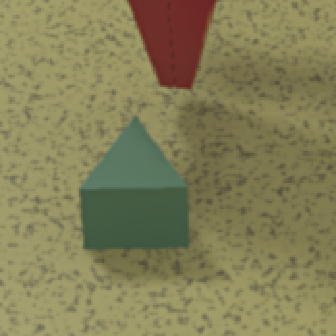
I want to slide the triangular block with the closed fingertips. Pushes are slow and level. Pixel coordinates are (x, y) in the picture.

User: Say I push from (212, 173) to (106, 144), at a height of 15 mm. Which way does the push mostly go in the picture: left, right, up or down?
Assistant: left

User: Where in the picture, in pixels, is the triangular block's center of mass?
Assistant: (135, 193)

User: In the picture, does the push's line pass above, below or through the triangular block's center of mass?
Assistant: Above it

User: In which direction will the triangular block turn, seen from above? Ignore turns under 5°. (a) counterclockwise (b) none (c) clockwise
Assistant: a
